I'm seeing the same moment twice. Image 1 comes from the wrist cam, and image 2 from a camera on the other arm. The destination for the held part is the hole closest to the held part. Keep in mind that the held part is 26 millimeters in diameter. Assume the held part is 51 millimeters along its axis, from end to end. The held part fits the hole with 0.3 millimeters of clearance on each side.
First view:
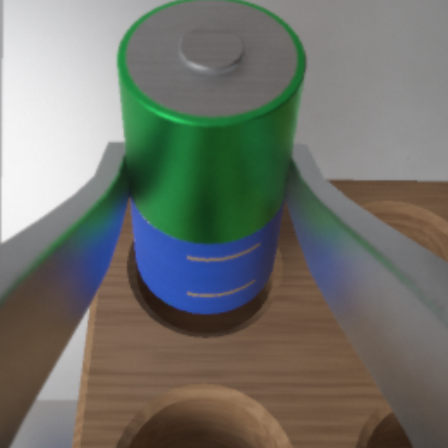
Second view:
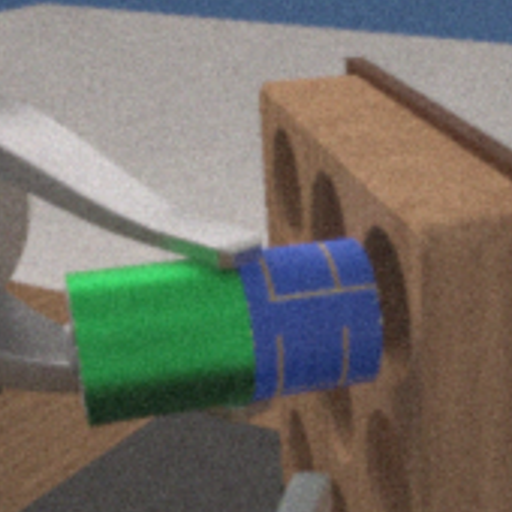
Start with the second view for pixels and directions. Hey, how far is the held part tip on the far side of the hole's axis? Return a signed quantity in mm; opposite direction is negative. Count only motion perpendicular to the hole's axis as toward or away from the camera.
-0.2
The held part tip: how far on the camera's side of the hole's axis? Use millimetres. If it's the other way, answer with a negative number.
0.2
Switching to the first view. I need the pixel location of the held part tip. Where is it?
(205, 249)
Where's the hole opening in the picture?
(204, 262)
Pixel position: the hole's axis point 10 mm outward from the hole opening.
(205, 233)
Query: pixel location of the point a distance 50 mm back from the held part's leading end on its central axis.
(211, 52)
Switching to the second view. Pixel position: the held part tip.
(362, 310)
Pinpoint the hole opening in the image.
(384, 306)
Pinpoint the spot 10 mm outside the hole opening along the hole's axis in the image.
(331, 314)
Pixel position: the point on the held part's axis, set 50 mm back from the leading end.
(75, 350)
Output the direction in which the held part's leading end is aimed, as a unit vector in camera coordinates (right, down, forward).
[0.94, -0.15, 0.30]
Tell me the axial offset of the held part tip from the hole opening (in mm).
4.3 mm
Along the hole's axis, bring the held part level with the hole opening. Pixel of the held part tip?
(385, 307)
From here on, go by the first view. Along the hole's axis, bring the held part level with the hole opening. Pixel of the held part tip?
(204, 261)
